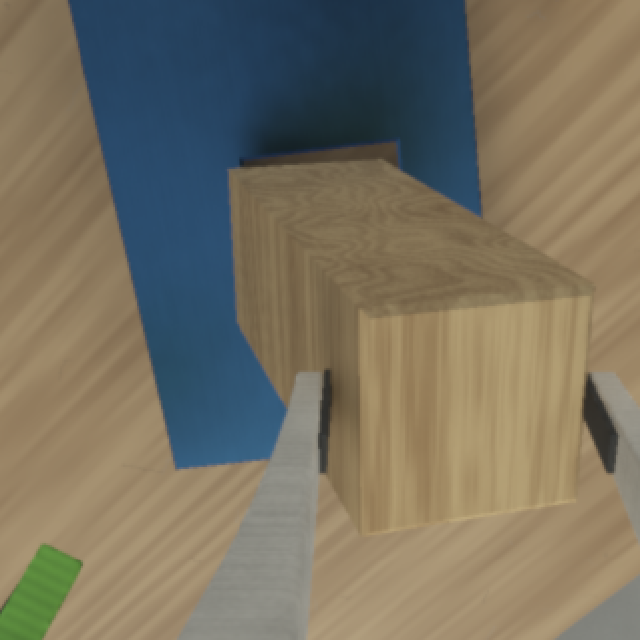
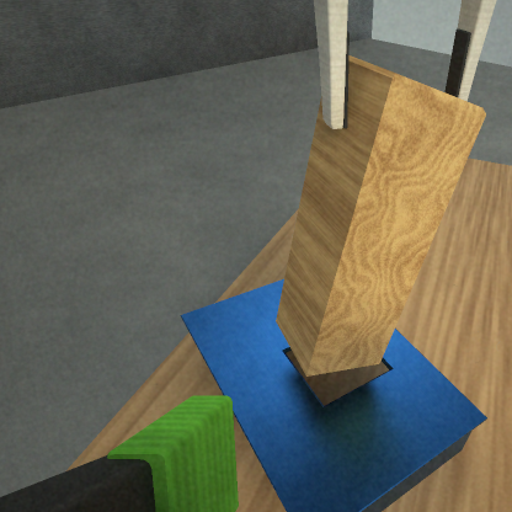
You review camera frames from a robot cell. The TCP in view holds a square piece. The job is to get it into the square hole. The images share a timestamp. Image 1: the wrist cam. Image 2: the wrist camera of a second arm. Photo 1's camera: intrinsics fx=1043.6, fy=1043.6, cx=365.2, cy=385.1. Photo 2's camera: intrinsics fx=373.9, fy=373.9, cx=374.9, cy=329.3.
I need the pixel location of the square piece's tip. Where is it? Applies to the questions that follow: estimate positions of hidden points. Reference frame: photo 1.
x=307, y=239
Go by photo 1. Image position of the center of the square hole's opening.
x=329, y=226
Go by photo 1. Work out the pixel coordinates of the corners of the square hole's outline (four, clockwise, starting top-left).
x=243, y=161, x=395, y=142, x=411, y=287, x=268, y=304
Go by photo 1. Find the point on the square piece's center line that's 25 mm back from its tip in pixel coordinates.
x=336, y=269
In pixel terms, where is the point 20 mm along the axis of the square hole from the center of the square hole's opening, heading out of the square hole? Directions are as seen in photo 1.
x=327, y=252
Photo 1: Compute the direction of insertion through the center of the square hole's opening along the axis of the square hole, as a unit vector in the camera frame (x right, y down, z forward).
[0.00, -0.42, 0.91]
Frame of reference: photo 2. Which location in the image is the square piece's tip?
x=326, y=344
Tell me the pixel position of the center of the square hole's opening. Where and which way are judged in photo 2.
x=337, y=359
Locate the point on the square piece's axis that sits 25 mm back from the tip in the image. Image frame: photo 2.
x=341, y=296
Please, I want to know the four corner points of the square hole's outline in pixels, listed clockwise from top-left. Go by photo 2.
x=284, y=350, x=347, y=322, x=390, y=368, x=324, y=404
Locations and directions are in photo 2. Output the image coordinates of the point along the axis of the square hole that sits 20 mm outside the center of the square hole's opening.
x=337, y=329
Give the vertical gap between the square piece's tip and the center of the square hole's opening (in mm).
12.1
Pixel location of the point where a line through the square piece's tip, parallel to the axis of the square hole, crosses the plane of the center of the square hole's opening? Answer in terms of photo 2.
x=327, y=362
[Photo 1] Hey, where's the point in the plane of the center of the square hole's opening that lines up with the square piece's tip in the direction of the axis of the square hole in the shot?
x=309, y=224
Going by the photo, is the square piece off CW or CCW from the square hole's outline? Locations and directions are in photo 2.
It's off 7.1° CW.
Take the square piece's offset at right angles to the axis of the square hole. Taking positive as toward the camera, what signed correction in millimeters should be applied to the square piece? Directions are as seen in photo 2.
-1.6 mm
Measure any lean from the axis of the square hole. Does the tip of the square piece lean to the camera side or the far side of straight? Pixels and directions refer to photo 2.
It leans to the camera side, by 9.3°.
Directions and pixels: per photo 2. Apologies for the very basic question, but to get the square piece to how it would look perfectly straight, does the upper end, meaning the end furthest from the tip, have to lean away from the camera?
No
